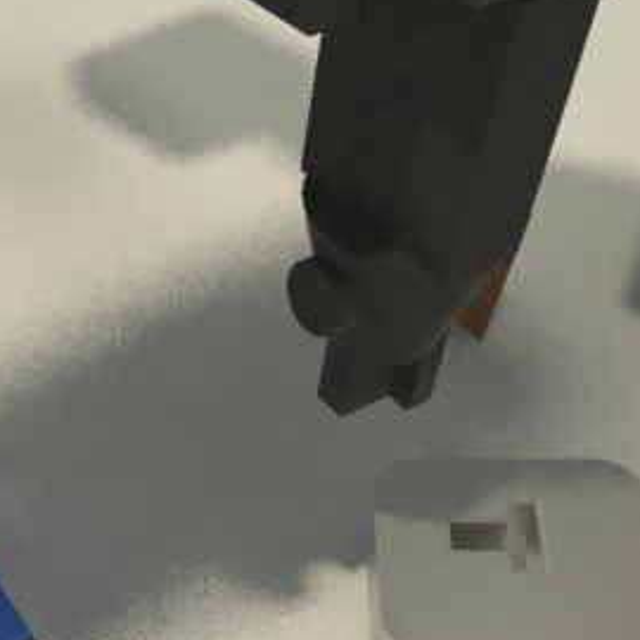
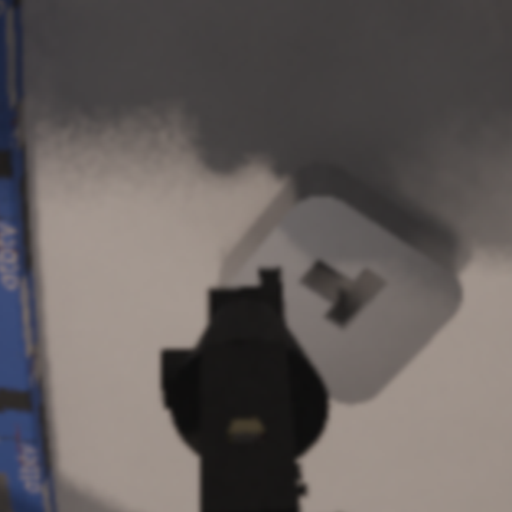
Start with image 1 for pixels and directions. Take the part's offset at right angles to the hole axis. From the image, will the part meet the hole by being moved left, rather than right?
No
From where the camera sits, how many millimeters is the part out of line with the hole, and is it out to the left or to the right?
20 mm, to the left
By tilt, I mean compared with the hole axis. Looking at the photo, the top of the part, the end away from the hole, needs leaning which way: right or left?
left
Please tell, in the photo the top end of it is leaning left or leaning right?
right
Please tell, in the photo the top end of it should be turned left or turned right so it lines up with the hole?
left
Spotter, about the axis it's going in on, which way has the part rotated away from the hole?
Counterclockwise
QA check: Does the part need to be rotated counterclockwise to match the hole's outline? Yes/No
No
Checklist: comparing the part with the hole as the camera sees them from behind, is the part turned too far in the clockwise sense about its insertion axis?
No
